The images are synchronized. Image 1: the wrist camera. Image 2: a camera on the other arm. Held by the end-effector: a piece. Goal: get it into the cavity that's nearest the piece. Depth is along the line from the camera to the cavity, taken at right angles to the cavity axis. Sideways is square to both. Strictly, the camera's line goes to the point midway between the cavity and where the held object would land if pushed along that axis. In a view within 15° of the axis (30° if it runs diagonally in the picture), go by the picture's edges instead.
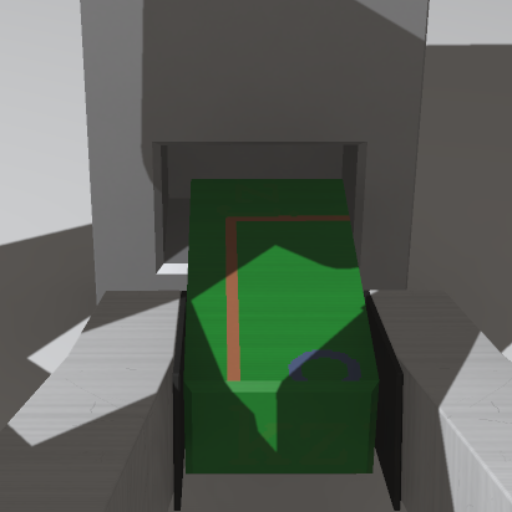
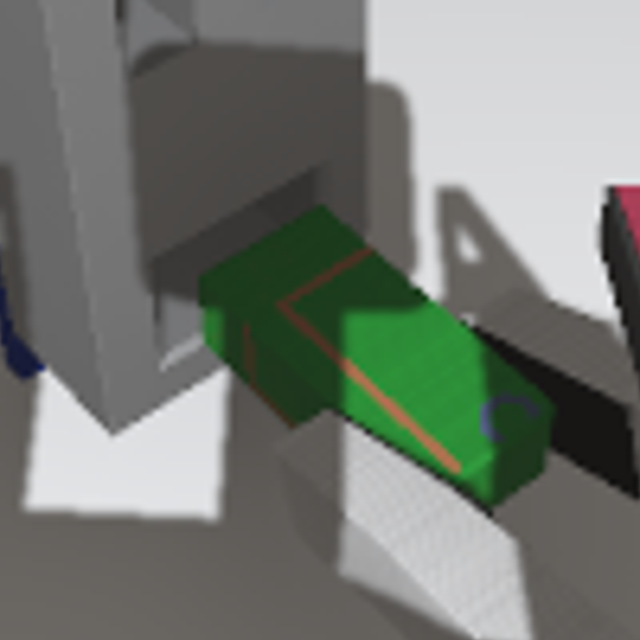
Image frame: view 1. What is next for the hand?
It's lined up and straight, so guide it straight in.
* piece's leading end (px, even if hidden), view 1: (265, 216)
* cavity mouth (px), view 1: (258, 209)
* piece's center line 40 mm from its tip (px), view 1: (277, 381)
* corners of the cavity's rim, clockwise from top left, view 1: (160, 148), (358, 148), (352, 267), (163, 267)
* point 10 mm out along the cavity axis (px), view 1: (260, 244)
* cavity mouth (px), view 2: (244, 264)
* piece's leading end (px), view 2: (258, 269)
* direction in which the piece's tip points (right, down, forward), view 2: [-0.63, -0.55, 0.55]
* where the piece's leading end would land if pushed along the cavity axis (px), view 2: (249, 261)
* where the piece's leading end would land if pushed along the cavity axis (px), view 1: (265, 209)
